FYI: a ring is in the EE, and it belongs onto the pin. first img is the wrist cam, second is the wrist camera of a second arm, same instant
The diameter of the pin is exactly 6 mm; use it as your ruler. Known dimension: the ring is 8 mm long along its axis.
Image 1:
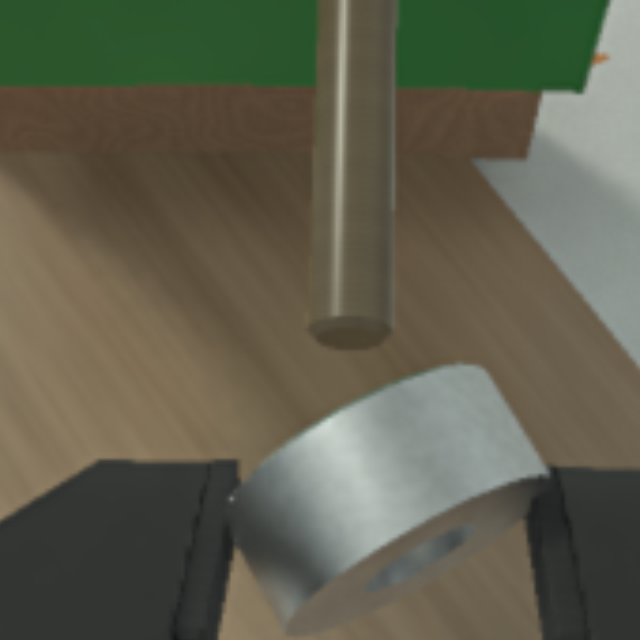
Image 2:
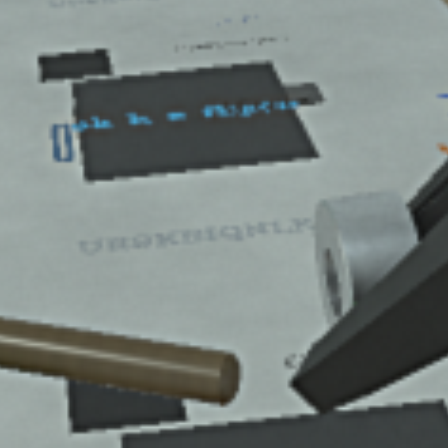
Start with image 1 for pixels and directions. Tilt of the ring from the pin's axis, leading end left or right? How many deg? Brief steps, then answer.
Leading end at (355, 447)
10 mm back along its center line: (439, 592)
If it were straight, that would be at (352, 614)
The difference has a component of 86.6 px right
At about 17.31 px/mm, that's 86.6 / 17.31 = 5.0 mm
Its rear end leans asin(5.0 / 10) = 30° that way, so its leading end points left
So: 30° left
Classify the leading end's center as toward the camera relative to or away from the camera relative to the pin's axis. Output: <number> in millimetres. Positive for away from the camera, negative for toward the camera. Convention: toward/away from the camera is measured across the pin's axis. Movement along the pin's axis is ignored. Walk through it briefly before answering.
Image 1: leading end at (355, 447), pin at (349, 339)
Image 2: leading end at (332, 284), pin at (233, 379)
Let g be the gap along the axis, d the offset away from image 1's camera, and s the offset to the right in image 1
s ≈ 0.5 mm
In image 1 it looks 6.4 mm out along the axis: 0.94 g + 0.34 d = 6.4
In image 2 it looks -11.4 mm across the axis (down is positive): 0.84 d - 0.54 s = -11.4
Solving: g = 11.6 mm, d = -13.3 mm
So: -13.3
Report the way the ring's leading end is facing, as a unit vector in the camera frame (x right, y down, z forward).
[-0.48, -0.83, 0.27]
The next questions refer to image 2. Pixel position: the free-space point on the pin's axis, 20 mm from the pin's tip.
(413, 408)
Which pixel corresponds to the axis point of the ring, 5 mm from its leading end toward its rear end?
(379, 277)
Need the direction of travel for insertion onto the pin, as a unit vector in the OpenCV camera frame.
[-0.90, -0.08, 0.43]
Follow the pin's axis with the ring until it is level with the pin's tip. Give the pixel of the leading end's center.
(228, 270)
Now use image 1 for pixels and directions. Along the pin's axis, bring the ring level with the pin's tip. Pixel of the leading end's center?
(359, 267)
